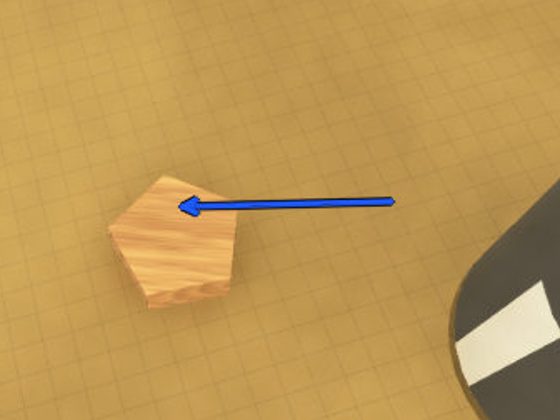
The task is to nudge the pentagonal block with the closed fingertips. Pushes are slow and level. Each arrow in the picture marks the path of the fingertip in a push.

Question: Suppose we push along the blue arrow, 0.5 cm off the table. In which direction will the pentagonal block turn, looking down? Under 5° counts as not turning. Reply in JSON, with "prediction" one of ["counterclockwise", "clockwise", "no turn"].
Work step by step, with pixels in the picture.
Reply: The push goes from (391, 201) to (182, 206).
In the picture, it goes mostly left.
The center of mass is at (178, 243).
The push's line passes above the center of mass.
Pushing left, above the center of mass, turns it counterclockwise.
Answer: {"prediction": "counterclockwise"}
